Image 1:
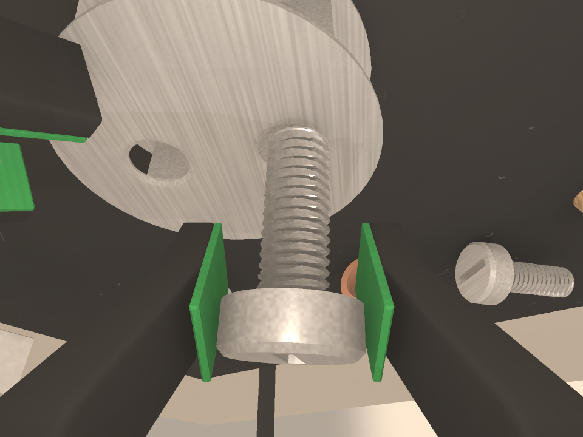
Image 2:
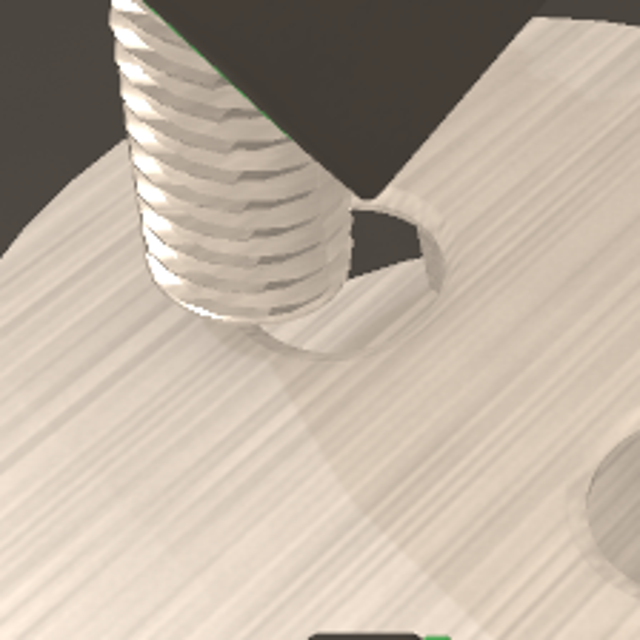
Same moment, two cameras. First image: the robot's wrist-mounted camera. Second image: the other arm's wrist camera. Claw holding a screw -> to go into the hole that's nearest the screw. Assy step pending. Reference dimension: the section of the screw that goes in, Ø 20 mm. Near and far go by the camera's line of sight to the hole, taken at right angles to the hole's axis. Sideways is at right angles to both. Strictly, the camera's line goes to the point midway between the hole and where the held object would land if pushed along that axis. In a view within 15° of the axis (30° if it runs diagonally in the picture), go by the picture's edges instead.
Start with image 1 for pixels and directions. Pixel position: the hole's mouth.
(288, 151)
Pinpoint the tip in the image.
(299, 143)
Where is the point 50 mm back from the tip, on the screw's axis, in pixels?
(292, 300)
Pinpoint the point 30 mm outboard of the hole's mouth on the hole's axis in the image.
(288, 225)
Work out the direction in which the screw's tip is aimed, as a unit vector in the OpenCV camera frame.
[0.04, -0.92, 0.39]
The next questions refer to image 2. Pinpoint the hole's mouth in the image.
(341, 268)
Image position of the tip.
(250, 262)
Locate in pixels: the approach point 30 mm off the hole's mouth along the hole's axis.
(272, 21)
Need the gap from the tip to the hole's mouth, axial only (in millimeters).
4 mm
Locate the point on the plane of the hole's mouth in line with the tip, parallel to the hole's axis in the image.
(259, 289)
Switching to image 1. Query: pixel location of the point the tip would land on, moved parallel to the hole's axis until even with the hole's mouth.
(299, 134)
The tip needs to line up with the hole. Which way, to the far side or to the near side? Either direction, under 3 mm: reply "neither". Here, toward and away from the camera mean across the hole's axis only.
far side
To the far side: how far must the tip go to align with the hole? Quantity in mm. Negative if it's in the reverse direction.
8
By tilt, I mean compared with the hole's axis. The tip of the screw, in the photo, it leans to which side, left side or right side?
right
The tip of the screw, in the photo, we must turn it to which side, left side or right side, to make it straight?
left
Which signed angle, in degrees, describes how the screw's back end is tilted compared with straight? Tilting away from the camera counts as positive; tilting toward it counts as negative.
+11°
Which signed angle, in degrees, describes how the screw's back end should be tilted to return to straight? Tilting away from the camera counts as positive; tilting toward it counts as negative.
-11°
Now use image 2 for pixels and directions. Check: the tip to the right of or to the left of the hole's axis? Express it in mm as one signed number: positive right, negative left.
-8
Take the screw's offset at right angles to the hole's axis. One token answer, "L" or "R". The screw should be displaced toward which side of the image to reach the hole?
R
